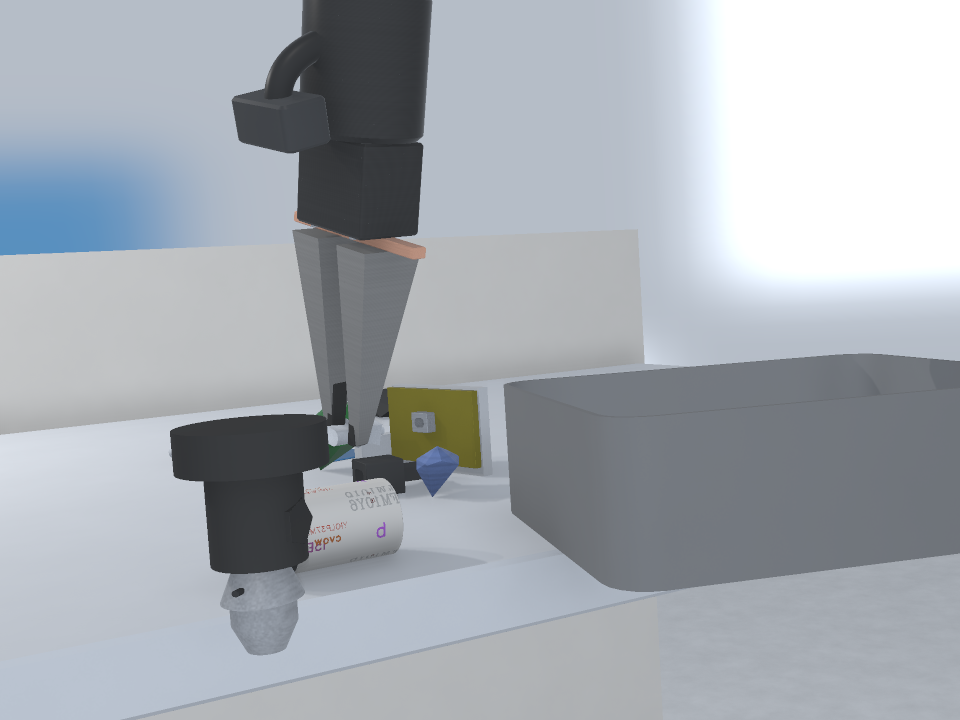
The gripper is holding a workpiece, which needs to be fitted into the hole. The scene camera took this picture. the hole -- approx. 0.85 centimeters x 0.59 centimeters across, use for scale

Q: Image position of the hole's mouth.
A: (419, 422)

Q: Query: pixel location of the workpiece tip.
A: (380, 429)

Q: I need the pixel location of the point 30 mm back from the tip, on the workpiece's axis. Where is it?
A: (338, 435)

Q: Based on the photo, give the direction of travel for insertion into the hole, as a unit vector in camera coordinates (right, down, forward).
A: [0.73, -0.10, 0.68]

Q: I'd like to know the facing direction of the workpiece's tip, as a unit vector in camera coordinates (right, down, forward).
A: [0.74, -0.06, 0.66]

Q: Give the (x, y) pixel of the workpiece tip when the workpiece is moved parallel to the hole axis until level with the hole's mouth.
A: (419, 422)

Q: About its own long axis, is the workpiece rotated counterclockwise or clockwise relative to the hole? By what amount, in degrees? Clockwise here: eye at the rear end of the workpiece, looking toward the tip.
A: Can't tell exactly from this view: somewhere between 42° clockwise and 12° clockwise. A closer look or another angle would help.

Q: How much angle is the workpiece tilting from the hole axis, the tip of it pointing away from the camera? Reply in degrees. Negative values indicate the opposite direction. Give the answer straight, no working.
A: -1

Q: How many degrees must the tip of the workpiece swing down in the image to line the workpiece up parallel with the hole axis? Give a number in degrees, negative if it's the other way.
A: -2

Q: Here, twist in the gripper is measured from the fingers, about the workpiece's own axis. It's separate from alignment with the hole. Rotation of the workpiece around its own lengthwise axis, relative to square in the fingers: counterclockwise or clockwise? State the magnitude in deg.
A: Can't tell exactly from this view: somewhere between 19° clockwise and 11° counterclockwise. A closer look or another angle would help.

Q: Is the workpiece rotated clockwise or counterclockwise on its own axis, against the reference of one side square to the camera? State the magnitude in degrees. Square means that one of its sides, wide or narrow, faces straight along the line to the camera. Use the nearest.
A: Can't tell exactly from this view: probably between 32° clockwise and 1° clockwise. I'd look again from closer, or from another side.

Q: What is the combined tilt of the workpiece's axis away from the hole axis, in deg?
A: 2°
